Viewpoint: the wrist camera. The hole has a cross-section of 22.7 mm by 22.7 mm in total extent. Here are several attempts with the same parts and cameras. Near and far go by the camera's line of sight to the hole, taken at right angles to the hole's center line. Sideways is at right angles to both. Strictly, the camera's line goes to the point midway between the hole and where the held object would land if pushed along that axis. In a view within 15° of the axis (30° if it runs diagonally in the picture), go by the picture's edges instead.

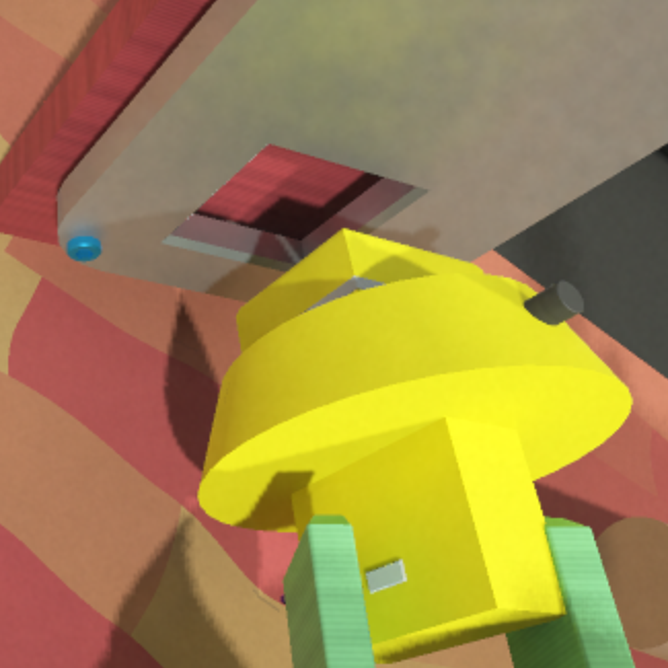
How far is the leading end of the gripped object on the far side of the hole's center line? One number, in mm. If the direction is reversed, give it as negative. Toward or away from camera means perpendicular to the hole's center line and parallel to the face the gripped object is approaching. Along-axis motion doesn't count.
+4
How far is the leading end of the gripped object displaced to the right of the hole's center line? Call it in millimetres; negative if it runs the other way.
+6
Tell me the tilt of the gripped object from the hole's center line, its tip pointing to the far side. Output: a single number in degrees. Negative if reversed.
+1
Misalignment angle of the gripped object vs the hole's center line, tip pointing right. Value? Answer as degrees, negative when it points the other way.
-2

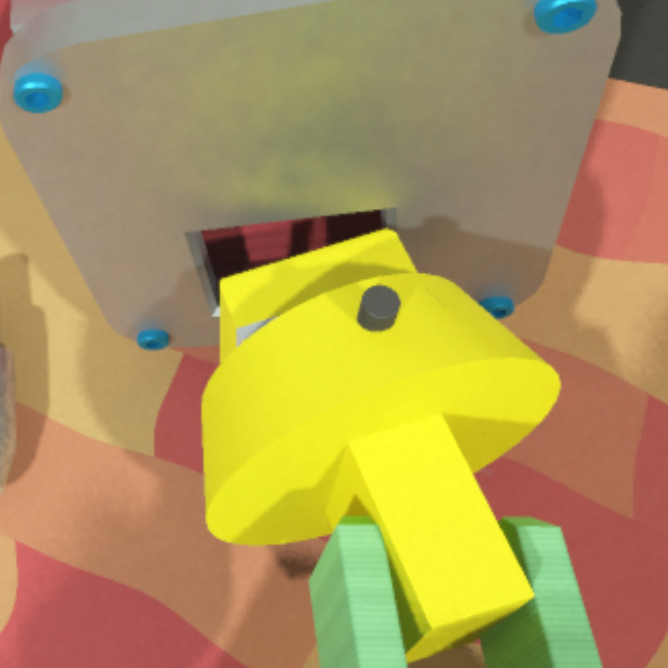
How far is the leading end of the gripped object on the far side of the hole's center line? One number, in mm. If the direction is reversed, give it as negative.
0
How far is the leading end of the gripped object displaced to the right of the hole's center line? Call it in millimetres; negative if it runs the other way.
0
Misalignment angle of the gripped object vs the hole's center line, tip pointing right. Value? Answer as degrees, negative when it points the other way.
-16

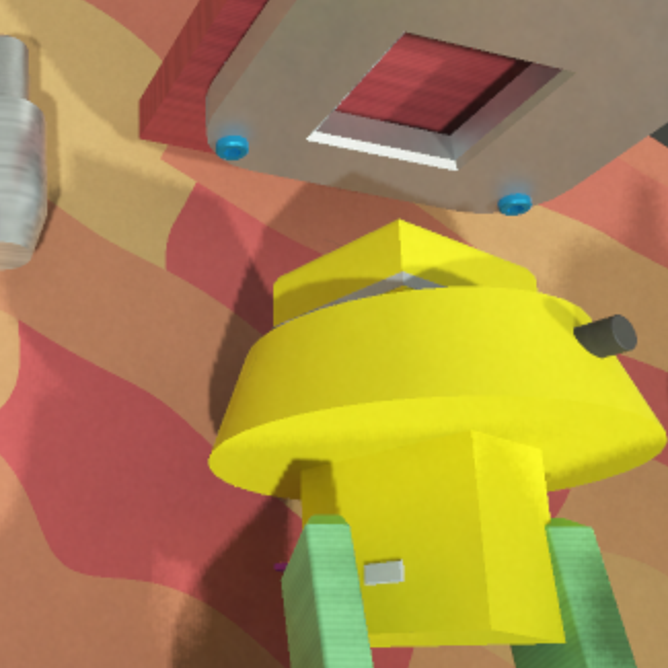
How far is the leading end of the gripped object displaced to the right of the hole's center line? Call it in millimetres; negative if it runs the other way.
-7
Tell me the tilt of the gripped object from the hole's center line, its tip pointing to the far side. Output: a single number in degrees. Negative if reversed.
-1
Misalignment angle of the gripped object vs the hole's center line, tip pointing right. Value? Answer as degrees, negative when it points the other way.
+4

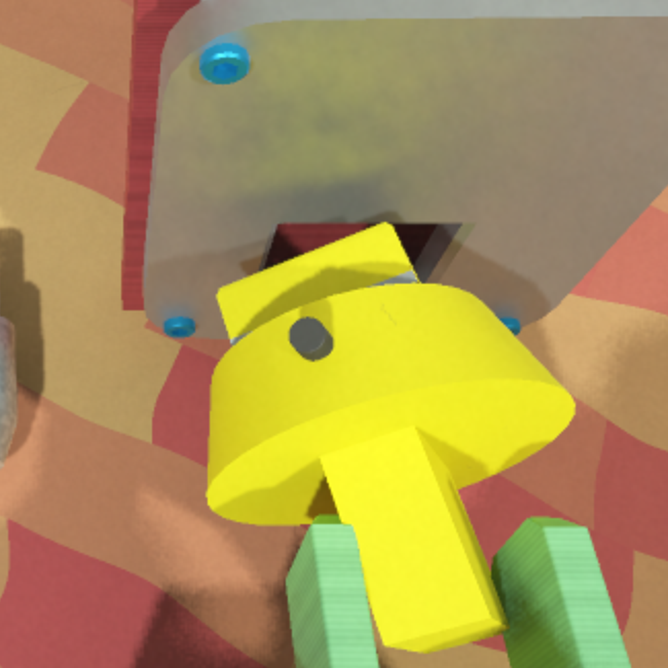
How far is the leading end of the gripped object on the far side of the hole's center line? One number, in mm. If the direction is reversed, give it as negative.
-7
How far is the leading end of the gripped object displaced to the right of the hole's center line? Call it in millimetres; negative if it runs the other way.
-4
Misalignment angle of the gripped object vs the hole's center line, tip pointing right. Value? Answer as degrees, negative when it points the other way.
-12

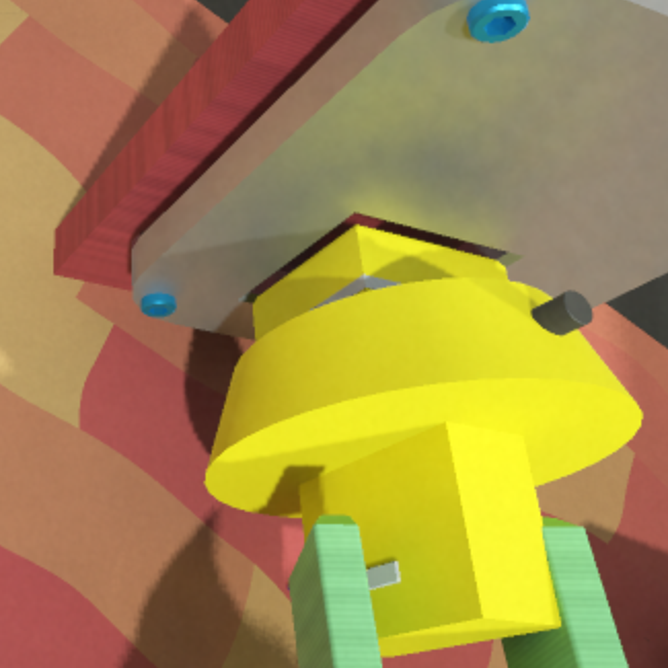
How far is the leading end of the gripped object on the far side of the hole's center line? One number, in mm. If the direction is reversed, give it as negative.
0
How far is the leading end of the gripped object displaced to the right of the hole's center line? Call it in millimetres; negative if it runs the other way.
0
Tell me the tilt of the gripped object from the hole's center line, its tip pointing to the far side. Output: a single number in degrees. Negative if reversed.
0
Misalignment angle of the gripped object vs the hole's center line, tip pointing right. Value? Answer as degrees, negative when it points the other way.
0

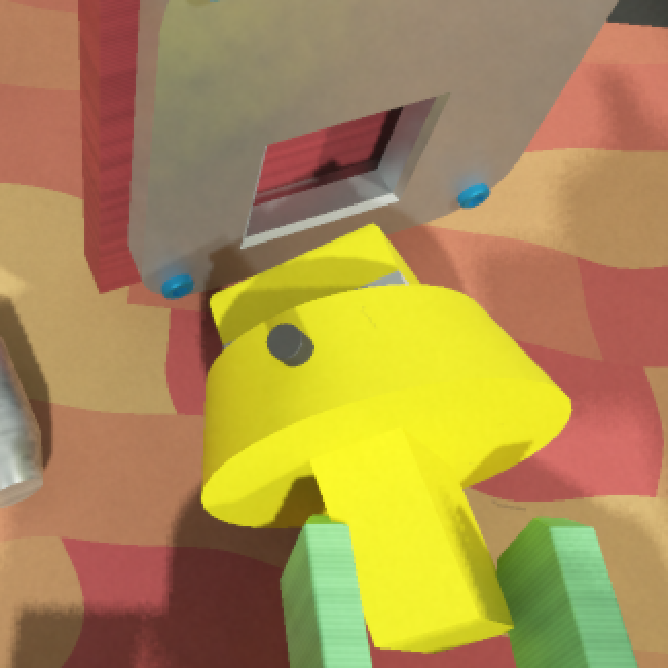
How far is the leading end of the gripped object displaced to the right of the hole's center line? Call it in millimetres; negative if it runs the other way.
-9
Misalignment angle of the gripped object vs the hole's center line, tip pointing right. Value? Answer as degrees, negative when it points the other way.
+6

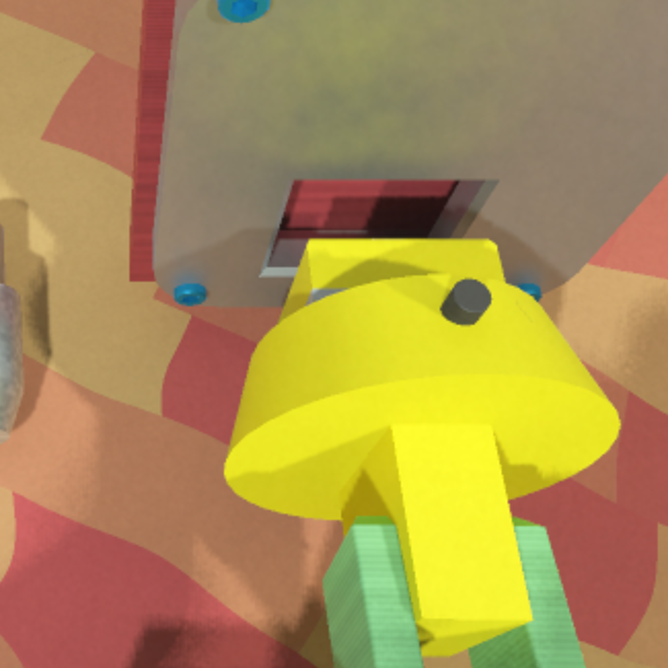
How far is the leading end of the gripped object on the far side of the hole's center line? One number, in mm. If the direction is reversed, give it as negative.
0
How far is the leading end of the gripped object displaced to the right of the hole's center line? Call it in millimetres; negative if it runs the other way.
0
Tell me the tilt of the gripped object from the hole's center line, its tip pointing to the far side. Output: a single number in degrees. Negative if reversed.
0
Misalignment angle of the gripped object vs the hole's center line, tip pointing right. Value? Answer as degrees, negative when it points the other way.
0

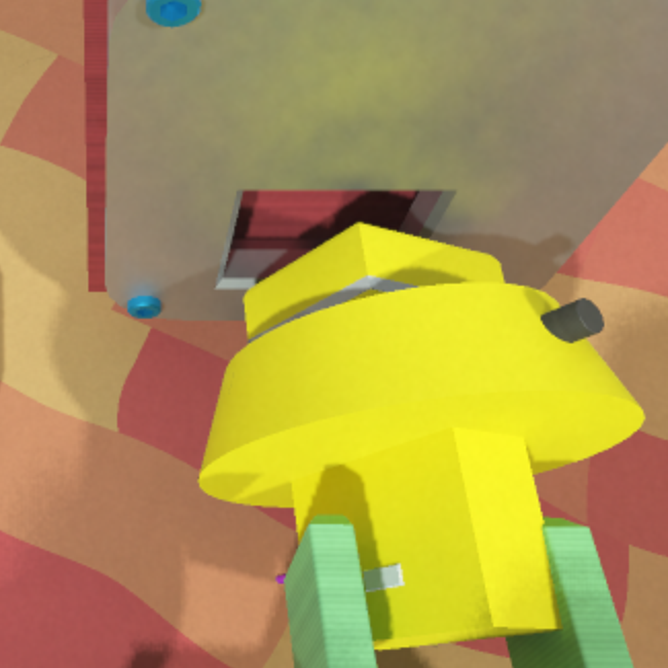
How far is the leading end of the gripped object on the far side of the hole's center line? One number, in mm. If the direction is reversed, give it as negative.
+3
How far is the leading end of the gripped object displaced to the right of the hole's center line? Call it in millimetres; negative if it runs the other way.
+4
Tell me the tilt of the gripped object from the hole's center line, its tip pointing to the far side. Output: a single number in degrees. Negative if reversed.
-4
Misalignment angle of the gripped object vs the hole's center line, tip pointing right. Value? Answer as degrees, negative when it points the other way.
-1
